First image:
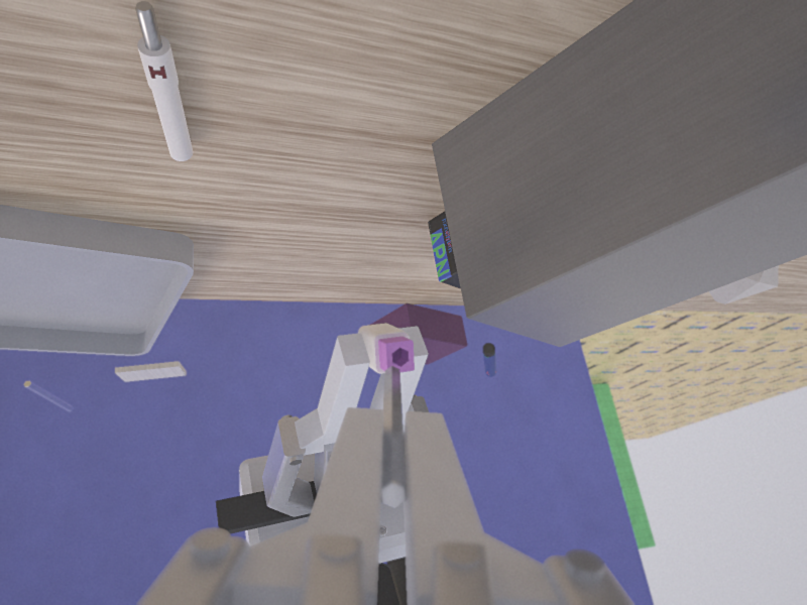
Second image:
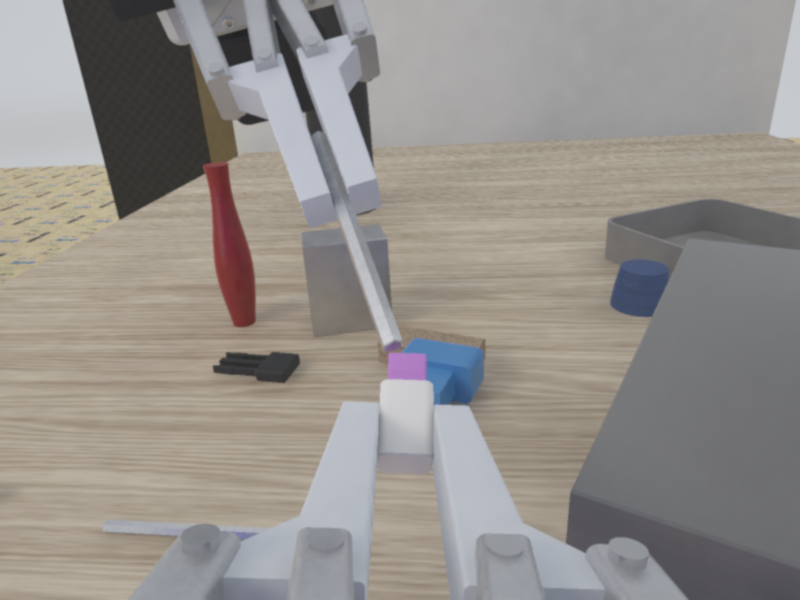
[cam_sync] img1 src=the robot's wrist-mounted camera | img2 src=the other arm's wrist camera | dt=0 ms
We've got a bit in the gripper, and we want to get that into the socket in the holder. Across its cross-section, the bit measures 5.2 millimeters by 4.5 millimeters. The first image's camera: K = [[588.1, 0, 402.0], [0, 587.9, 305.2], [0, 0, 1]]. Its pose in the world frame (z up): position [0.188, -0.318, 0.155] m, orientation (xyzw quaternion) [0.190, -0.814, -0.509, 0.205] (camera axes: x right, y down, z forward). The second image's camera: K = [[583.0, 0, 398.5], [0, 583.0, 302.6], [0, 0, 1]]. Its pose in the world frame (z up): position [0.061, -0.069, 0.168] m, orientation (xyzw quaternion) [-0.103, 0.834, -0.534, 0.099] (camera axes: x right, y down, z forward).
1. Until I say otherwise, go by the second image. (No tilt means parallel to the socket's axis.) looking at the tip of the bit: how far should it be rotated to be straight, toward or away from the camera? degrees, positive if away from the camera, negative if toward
-2°
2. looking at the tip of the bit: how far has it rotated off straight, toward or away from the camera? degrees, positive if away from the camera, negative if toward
+2°
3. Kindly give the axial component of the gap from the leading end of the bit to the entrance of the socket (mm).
1.9 mm
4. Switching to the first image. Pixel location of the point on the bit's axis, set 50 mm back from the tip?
[393, 444]
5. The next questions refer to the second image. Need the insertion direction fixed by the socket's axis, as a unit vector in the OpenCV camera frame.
[-0.03, 0.83, -0.56]
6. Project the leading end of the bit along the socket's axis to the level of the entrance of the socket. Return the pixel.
[392, 353]
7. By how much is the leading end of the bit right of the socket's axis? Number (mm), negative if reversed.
-3.2
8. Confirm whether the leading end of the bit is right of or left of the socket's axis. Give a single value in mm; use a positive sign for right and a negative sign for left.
-3.2
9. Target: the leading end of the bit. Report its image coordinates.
[393, 346]
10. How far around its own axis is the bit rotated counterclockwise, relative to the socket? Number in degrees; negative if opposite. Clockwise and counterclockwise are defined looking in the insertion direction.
3
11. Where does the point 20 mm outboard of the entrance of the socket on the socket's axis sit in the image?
[408, 292]
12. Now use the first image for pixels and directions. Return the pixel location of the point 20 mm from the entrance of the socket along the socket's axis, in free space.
[426, 372]
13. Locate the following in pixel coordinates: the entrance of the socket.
[400, 357]
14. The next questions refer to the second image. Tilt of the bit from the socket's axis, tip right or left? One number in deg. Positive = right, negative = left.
19
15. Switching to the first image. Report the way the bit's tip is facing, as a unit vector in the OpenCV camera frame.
[-0.02, -0.18, 0.98]
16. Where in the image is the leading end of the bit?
[392, 373]
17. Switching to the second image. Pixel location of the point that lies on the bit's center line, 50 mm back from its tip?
[337, 189]
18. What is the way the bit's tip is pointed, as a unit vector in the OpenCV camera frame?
[0.31, 0.81, -0.49]
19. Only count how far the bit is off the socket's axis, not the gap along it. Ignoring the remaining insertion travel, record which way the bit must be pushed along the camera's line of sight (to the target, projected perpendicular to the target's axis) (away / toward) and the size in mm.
Away, 4.2 mm
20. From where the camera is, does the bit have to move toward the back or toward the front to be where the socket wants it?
back
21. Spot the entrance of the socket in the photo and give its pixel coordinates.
[406, 363]
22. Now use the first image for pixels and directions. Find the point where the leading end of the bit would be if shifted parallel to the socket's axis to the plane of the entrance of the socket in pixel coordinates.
[390, 372]
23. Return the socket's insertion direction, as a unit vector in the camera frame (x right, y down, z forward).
[-0.35, -0.12, 0.93]
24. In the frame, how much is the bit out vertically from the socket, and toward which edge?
4.3 mm, toward the bottom edge
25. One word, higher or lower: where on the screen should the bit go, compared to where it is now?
higher
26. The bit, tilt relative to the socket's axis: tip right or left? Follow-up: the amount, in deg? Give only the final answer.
Right, 19 degrees
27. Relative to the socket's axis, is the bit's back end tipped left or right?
Left
